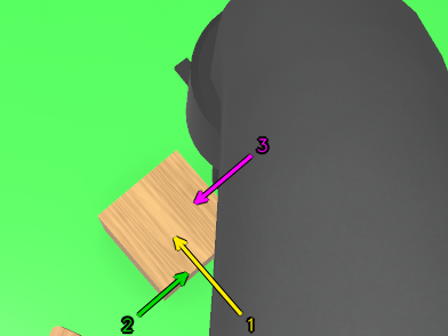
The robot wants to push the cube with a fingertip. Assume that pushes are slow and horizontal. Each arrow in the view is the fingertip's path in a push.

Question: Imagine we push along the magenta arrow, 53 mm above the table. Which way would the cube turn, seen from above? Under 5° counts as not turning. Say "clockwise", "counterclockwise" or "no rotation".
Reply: no rotation
